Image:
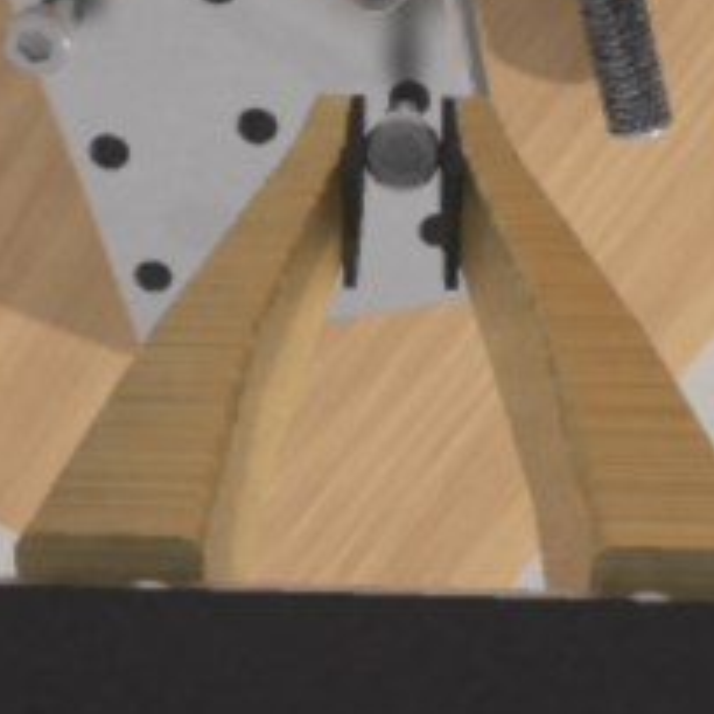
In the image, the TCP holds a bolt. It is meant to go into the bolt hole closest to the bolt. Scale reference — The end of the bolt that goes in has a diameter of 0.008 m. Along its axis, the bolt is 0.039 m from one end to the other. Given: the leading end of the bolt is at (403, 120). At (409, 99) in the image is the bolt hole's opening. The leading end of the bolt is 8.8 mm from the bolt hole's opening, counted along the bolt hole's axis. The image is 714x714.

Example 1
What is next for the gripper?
Tilt the bolt's rear end 20° away from the viewer, pivoting on its tip. Move the bolt 1.1 mm to the right. Then guide it straight in.
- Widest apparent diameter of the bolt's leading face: 40 px
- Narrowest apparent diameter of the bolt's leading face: 39 px
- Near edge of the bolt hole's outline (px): (409, 80)
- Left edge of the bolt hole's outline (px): (388, 99)
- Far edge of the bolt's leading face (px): (403, 140)
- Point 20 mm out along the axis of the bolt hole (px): (409, 149)
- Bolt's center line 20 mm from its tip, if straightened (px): (403, 173)
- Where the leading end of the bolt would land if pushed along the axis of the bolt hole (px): (404, 100)
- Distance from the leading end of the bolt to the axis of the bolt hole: 1.1 mm
